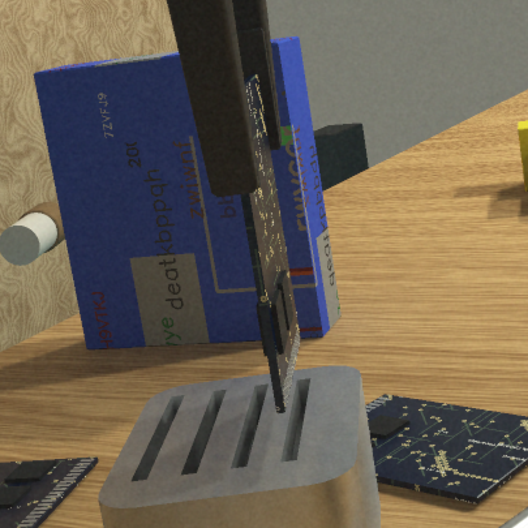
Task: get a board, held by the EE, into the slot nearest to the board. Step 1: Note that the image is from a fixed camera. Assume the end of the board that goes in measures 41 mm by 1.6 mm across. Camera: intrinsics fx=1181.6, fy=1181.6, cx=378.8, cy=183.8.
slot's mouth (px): [296, 416]
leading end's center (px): [289, 374]
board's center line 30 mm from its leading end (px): [265, 227]
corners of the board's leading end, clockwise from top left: [293, 342], [300, 341], [285, 412], [276, 413]
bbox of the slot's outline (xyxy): [280, 378, 310, 462]
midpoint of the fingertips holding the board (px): [251, 169]
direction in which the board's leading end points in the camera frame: [0.14, 0.97, 0.18]
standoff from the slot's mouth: 9 mm
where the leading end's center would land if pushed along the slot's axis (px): [296, 417]
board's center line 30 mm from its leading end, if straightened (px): [266, 227]
